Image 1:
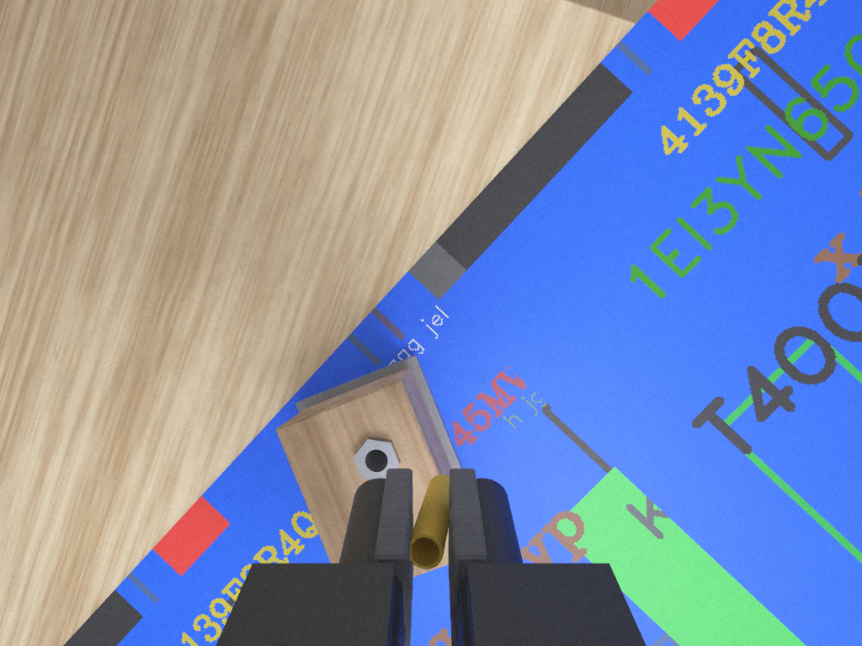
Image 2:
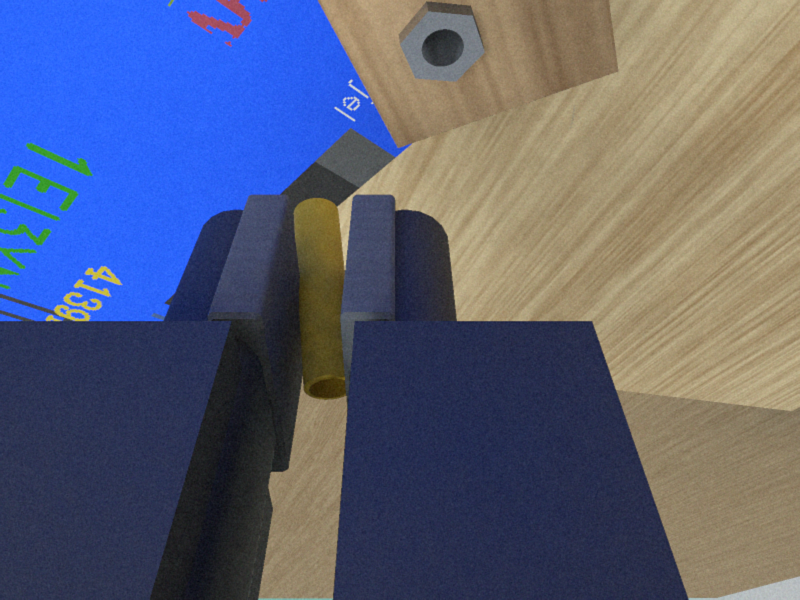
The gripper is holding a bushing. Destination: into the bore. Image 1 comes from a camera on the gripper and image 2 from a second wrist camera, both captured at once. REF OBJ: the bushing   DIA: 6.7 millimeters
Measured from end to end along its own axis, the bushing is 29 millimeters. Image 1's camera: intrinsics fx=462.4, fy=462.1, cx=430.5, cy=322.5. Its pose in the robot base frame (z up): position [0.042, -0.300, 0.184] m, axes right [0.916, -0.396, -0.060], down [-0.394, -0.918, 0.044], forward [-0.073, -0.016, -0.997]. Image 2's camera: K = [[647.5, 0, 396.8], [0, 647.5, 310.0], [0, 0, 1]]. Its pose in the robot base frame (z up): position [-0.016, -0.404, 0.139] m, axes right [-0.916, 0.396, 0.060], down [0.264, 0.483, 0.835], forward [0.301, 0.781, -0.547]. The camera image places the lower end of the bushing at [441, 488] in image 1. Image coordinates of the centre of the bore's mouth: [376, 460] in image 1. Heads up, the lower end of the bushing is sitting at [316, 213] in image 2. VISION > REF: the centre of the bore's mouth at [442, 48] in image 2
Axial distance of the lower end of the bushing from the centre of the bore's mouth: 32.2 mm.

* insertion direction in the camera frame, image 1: [0.06, -0.04, 1.00]
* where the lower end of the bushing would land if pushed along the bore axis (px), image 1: [445, 447]
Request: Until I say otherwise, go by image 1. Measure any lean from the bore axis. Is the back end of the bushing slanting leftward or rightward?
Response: It slants leftward.
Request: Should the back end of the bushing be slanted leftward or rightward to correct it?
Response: It should be slanted rightward.
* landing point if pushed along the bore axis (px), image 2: [317, 77]
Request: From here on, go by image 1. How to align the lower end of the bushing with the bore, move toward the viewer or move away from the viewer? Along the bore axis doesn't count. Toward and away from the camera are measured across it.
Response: away
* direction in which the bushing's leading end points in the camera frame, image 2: [-0.13, -0.83, 0.54]
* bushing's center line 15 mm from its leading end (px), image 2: [322, 294]
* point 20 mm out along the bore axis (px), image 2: [455, 127]
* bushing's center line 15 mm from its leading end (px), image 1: [434, 515]
